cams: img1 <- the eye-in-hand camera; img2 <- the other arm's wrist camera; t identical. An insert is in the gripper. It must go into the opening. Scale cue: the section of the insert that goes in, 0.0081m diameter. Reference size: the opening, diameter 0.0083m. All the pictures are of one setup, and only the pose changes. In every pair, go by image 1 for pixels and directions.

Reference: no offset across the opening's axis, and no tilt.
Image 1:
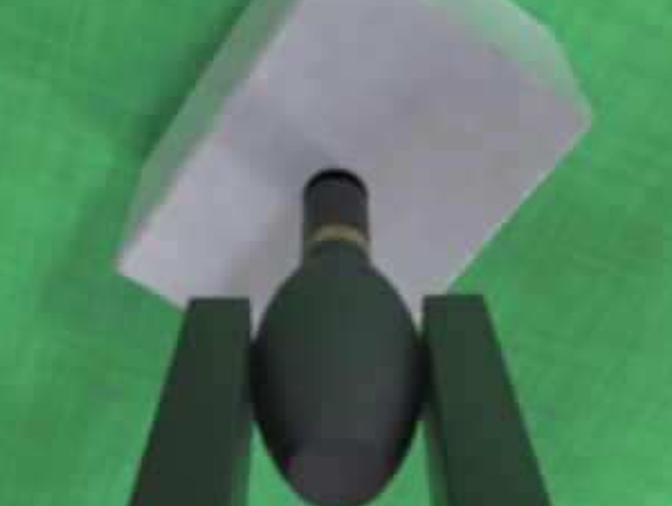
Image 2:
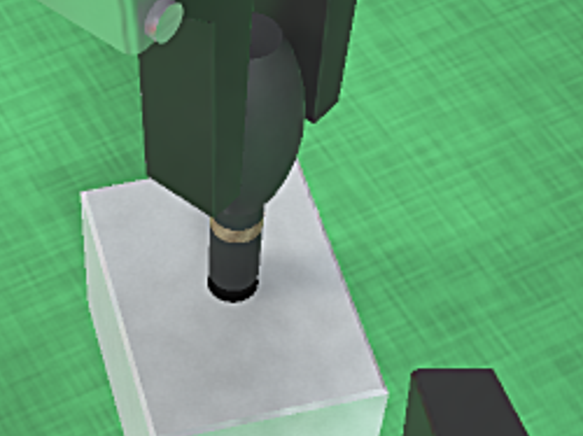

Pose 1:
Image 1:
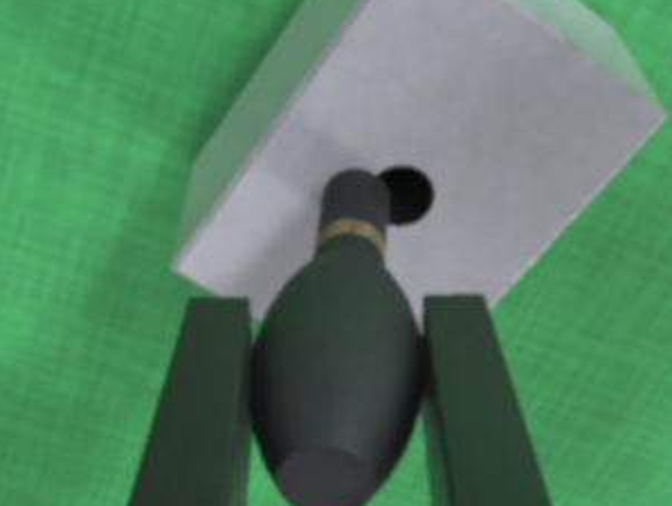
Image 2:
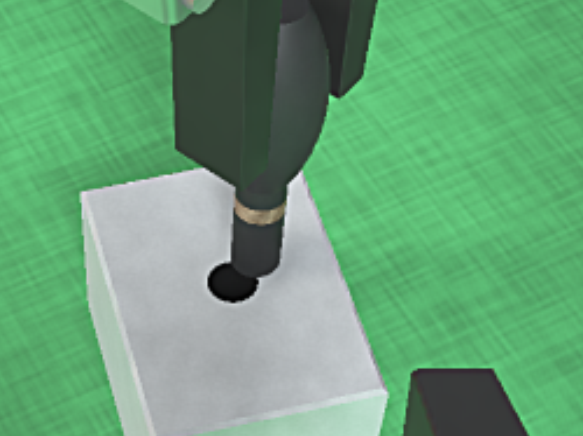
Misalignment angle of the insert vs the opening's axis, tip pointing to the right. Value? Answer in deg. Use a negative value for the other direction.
4.4

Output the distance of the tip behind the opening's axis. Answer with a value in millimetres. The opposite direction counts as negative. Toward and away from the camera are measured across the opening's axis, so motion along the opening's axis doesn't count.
-0.7

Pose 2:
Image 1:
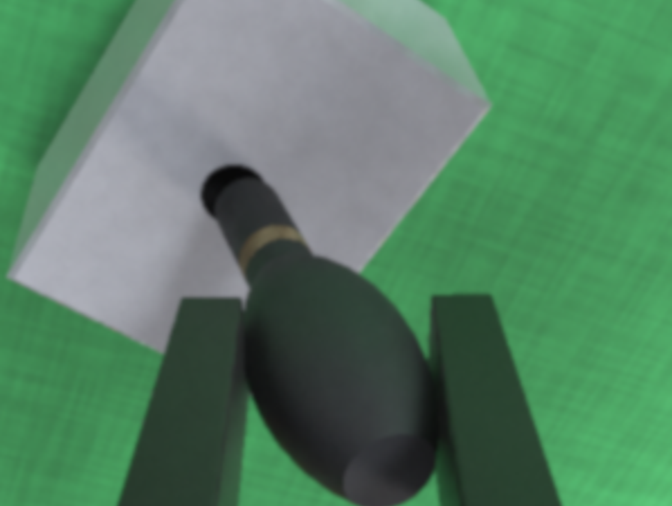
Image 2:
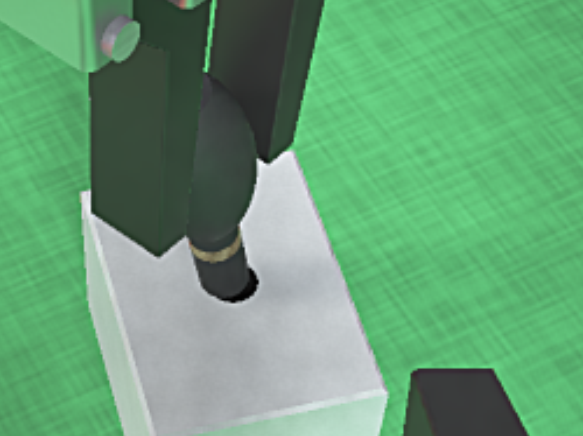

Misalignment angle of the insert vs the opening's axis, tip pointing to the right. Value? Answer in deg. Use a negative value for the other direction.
-12.6

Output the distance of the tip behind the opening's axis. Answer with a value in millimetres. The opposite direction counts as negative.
0.6

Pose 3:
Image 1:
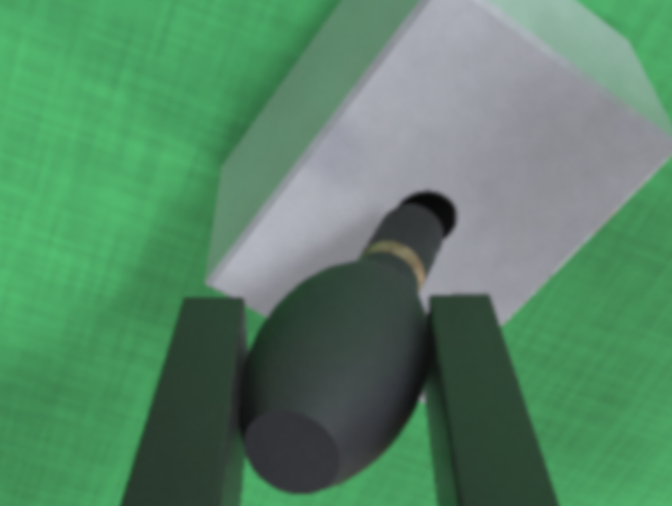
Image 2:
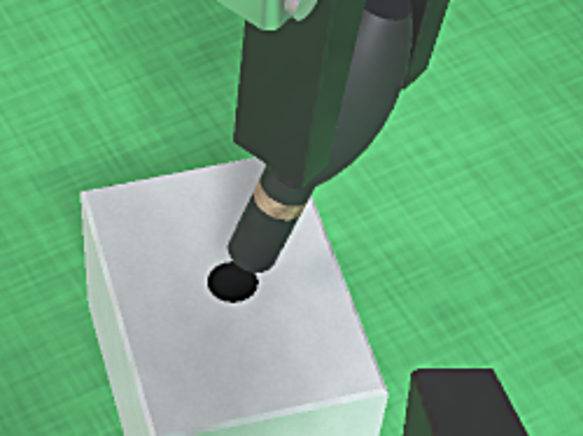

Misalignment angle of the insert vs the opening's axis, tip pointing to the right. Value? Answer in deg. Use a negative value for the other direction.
13.9

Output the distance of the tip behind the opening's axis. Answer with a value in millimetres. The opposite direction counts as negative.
-1.9
